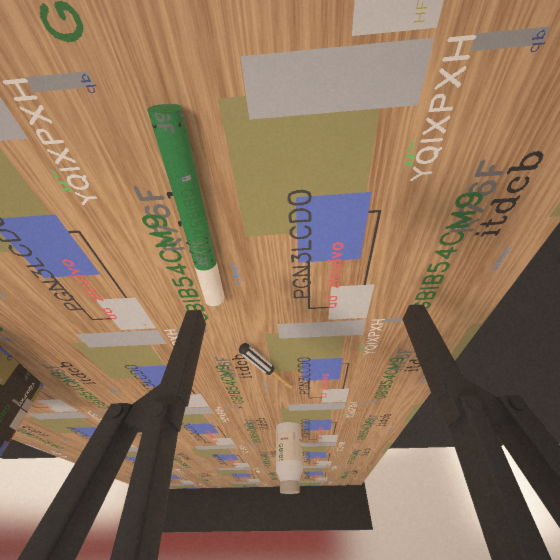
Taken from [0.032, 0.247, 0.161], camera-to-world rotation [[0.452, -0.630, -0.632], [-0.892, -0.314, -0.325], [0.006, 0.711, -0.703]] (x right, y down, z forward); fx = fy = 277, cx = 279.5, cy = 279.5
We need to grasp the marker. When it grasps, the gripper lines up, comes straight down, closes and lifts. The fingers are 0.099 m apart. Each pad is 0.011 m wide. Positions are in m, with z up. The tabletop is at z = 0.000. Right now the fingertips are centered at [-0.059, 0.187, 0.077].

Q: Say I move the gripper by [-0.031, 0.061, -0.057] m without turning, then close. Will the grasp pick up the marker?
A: No.
